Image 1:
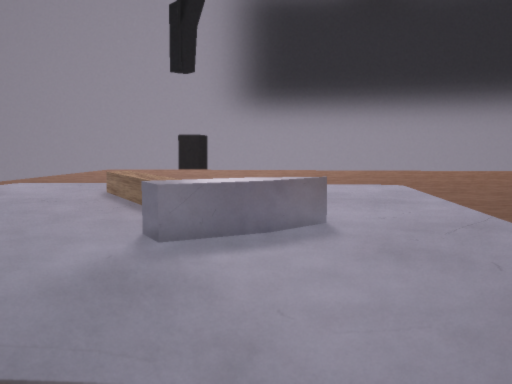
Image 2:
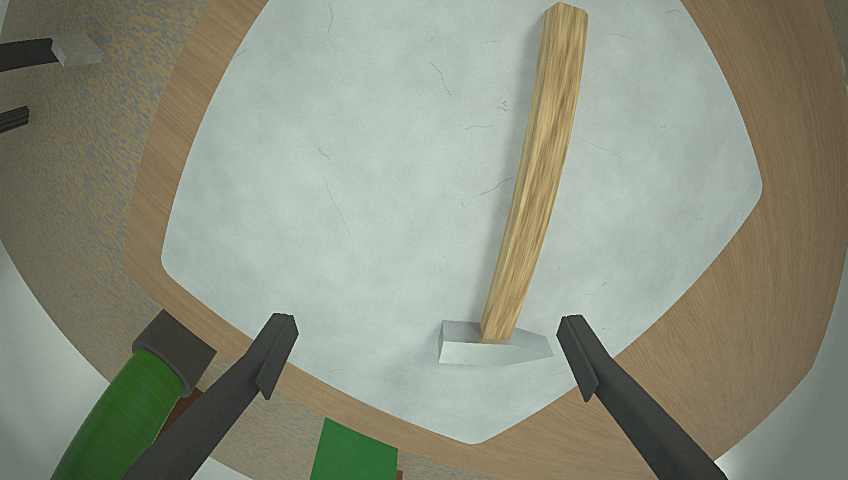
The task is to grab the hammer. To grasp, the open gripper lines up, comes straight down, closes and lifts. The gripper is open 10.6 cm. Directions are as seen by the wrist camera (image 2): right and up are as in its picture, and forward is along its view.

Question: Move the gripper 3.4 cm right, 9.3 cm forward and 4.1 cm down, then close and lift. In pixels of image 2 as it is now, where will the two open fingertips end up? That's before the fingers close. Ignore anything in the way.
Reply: (399, 347) and (545, 343)

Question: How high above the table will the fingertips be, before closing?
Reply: 0.8 cm

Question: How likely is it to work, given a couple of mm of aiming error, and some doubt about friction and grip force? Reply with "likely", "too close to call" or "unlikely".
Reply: unlikely

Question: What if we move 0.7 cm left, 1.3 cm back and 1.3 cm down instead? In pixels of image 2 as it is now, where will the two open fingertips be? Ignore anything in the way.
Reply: (270, 362) and (552, 368)

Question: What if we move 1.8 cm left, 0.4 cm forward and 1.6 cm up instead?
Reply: (259, 283) and (515, 288)

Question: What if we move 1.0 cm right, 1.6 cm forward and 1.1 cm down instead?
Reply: (332, 340) and (561, 338)
